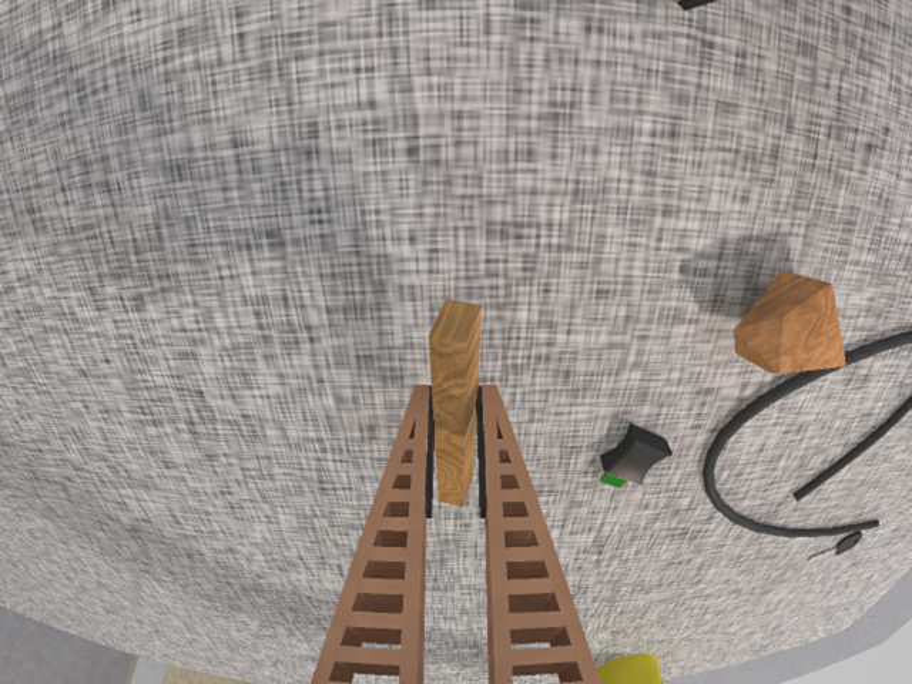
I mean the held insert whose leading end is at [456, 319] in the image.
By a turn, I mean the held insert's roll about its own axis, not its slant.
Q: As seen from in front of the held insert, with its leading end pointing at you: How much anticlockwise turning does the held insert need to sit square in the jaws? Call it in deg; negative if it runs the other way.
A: 17
